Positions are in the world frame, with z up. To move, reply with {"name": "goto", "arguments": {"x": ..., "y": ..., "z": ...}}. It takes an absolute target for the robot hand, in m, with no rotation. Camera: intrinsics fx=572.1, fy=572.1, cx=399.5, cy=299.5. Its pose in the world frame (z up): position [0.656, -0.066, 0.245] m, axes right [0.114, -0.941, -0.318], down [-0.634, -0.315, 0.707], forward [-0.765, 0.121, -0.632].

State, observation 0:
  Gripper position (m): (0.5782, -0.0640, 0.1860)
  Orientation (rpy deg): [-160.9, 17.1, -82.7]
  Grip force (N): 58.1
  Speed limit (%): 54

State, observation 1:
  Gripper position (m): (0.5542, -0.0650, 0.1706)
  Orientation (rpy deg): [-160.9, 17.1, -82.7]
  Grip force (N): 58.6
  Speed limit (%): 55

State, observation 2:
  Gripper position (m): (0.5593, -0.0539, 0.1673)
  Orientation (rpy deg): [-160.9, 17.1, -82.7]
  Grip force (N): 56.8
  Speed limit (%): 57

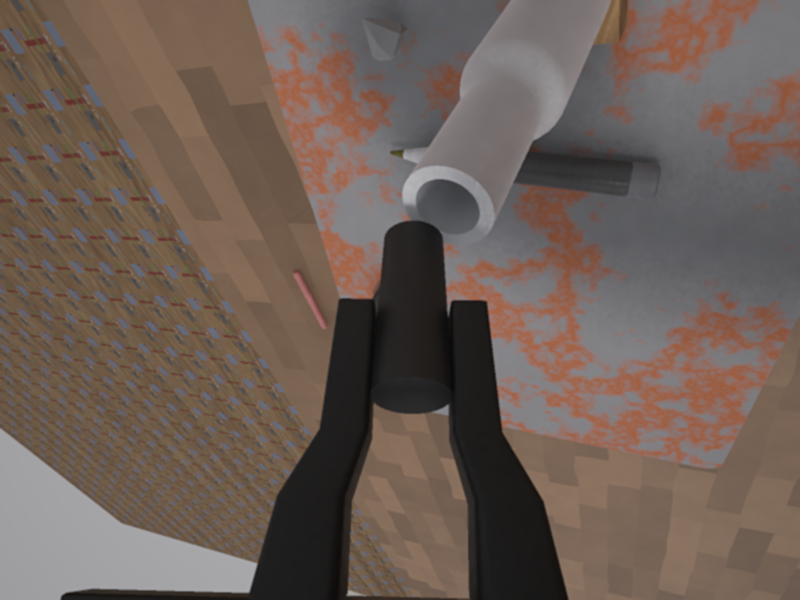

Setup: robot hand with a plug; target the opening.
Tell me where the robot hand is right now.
(0.5593, -0.0539, 0.1673)
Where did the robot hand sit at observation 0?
(0.5782, -0.0640, 0.1860)
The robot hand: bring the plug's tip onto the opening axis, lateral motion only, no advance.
{"name": "goto", "arguments": {"x": 0.5689, "y": -0.0592, "z": 0.1680}}
